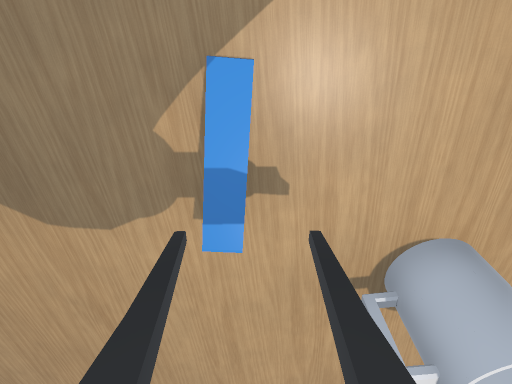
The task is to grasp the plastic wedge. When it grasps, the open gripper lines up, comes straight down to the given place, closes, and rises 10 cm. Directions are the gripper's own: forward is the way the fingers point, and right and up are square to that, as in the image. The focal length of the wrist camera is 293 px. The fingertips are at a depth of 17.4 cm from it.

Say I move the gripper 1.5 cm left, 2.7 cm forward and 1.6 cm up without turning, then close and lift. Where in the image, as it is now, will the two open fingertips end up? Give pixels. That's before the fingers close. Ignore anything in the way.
[168, 189] and [281, 189]

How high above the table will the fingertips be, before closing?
2.2 cm

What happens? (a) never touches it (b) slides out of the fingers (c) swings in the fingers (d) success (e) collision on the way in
d
